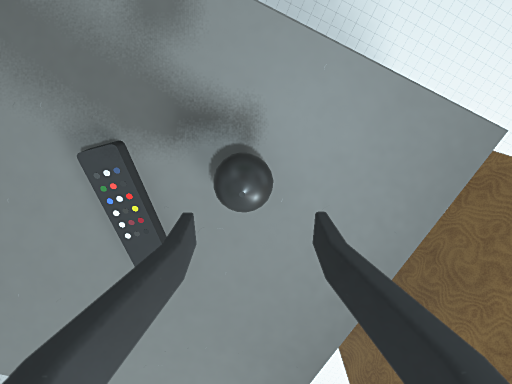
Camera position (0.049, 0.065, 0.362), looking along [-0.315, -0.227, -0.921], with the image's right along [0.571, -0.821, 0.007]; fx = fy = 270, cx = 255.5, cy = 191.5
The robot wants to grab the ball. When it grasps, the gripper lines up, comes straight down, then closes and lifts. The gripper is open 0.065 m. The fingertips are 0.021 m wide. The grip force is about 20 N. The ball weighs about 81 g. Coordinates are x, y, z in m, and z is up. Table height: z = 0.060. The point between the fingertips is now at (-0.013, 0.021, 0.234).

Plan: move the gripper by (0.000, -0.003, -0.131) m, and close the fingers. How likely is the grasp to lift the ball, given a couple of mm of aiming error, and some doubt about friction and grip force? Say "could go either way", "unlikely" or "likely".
unlikely

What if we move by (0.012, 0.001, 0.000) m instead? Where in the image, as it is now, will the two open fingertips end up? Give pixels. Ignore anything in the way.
(205, 211) and (327, 211)

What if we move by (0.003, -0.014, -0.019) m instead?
(223, 220) and (328, 220)
